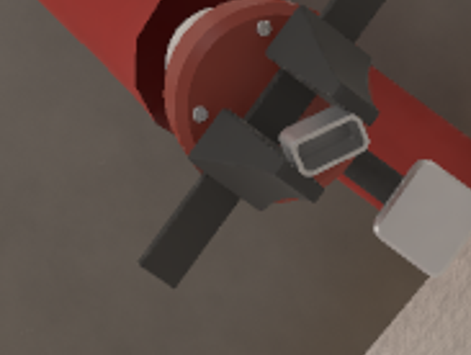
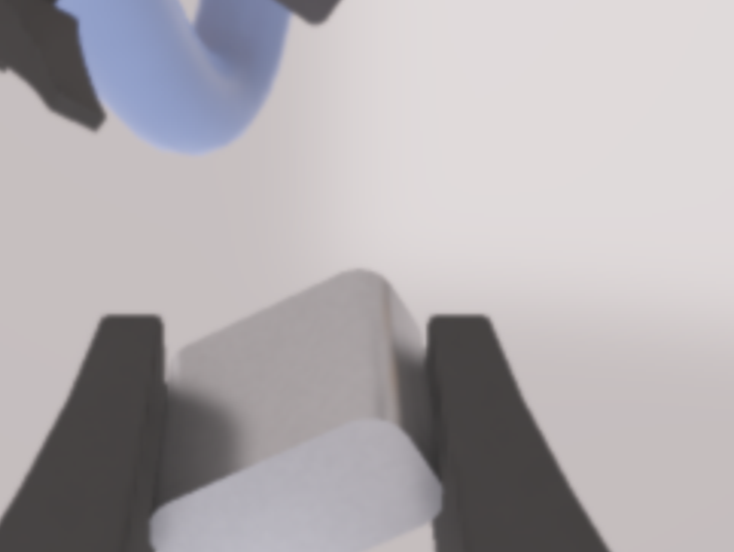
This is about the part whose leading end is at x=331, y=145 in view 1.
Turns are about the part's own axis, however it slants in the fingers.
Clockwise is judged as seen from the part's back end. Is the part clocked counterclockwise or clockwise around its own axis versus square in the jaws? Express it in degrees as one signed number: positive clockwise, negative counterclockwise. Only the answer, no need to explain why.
-30
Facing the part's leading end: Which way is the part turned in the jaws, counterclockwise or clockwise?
Clockwise
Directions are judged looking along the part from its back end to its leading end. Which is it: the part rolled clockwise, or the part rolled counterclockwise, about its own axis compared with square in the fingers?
Counterclockwise
